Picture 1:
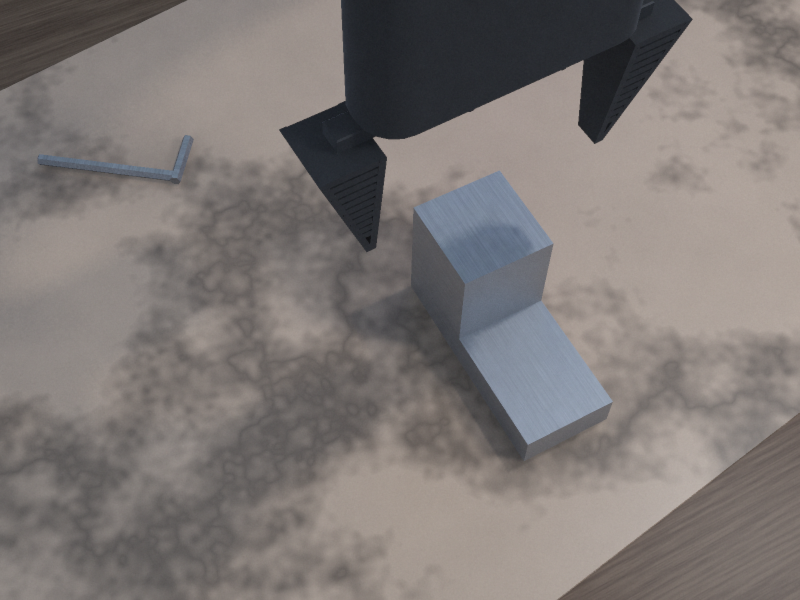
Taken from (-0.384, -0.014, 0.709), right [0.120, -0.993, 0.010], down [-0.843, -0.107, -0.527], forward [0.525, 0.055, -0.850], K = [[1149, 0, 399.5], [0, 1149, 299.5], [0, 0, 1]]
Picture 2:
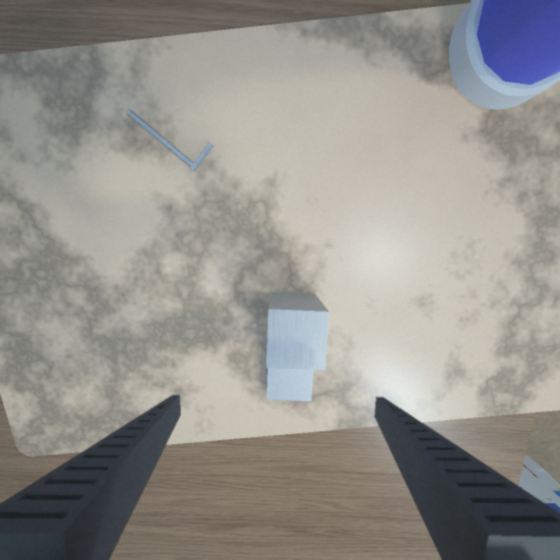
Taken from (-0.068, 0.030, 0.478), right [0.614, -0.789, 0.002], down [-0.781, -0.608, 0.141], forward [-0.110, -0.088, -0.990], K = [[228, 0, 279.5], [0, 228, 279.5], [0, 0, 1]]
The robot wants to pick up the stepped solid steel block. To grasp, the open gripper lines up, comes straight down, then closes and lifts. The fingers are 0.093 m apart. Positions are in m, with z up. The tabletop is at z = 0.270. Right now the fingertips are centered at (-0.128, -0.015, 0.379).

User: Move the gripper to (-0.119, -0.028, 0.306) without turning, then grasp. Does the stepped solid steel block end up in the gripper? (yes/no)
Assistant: yes

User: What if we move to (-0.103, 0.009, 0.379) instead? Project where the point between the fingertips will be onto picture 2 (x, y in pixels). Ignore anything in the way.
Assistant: (269, 338)

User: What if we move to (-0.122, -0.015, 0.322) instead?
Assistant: (282, 346)

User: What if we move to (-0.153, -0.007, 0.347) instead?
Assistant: (242, 393)

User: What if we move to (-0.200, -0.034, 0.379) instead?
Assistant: (220, 526)

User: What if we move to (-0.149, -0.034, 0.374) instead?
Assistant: (280, 450)

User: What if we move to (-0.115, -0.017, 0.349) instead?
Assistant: (293, 358)

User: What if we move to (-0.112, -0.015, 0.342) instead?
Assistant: (293, 347)
